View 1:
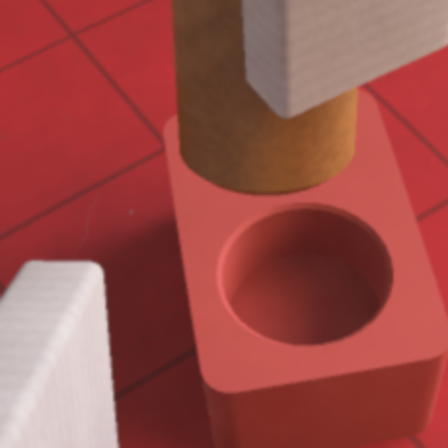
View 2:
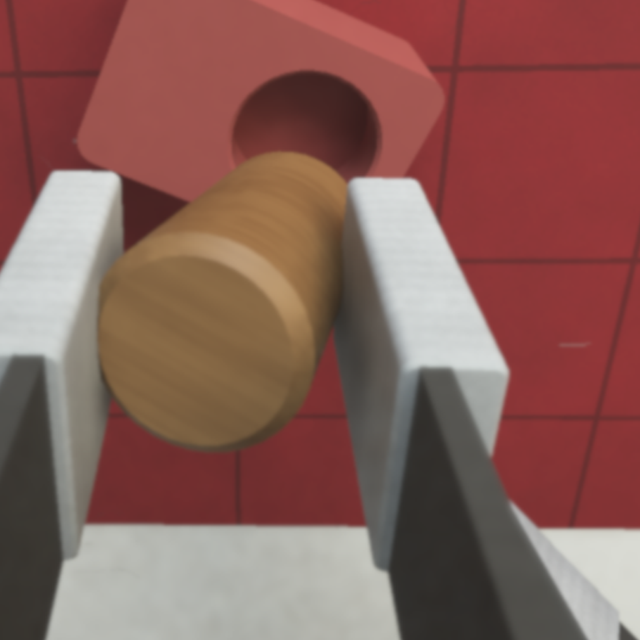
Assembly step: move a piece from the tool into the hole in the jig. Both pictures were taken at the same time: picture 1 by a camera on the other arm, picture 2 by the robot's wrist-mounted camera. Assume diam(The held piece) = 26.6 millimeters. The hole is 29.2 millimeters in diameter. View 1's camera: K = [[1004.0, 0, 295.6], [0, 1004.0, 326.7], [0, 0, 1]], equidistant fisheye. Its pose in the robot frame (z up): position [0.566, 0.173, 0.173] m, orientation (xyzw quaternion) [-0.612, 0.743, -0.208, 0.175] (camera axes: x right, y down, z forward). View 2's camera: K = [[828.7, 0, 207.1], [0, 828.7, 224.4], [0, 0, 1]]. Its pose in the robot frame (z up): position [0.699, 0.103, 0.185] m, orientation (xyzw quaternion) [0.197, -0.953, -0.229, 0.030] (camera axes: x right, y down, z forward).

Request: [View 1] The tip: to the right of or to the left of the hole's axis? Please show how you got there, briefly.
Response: Tip at [266, 156], hole at [305, 271]
Gap along the axis ≈ 28.2 mm
Pushed straight in, it lands at [271, 262]
Its miss has a component of 33.5 px to the left
Scale that way ≈ 5.73 px/mm
Offset = 33.5 / 5.73 = 5.8 mm
Final answer: Left
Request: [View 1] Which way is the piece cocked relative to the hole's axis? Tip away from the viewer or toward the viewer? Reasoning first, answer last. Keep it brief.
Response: Tip at [266, 156]
10 mm back along its center line: [266, 97]
If it were straight, that would be at [265, 110]
The difference has a component of 15.1 px away from the viewer
At about 4.87 px/mm, that's 15.1 / 4.87 = 3.1 mm
Its tail end leans asin(3.1 / 10) = 18° that way, so its tip points toward the viewer
Final answer: Toward
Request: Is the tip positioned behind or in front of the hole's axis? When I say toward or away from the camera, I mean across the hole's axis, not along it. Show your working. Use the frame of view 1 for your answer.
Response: View 1: tip at [266, 156], hole at [305, 271]
View 2: tip at [286, 226], hole at [304, 145]
Let g be the gap along the axis, d the offset away from view 1's camera, and s the offset to the right in view 1
s ≈ -5.8 mm
In view 1 it looks 17.6 mm out along the axis: 0.57 g + 0.82 d + 0.02 s = 17.6
In view 2 it looks 12.9 mm out along the axis: 0.37 g - 0.67 d - 0.65 s = 12.9
Solving: g = 28.2 mm, d = 2.0 mm
Final answer: Behind
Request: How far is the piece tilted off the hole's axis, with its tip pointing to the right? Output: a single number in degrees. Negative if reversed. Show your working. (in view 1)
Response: Tip at [266, 156]
10 mm back along its center line: [266, 97]
If it were straight, that would be at [265, 110]
The difference has a component of 1.7 px to the right
At about 6.86 px/mm, that's 1.7 / 6.86 = 0.2 mm
Its tail end leans asin(0.2 / 10) = 1° that way, so its tip points to the left
Final answer: -1
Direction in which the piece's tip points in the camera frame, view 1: [-0.01, 0.76, 0.65]
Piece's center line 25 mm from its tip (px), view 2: [253, 271]
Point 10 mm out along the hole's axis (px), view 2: [308, 165]
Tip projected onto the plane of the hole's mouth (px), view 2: [279, 163]
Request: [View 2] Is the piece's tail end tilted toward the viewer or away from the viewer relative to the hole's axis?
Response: Toward
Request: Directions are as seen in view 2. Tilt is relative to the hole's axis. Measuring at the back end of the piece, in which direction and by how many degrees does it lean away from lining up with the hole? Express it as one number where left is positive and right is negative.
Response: +12°
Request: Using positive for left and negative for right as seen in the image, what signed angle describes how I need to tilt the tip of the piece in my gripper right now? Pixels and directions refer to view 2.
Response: 12°
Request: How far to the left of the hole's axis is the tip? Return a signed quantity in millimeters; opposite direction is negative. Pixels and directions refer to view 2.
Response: 5.4
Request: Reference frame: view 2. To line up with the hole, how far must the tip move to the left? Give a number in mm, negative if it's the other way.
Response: -5.4
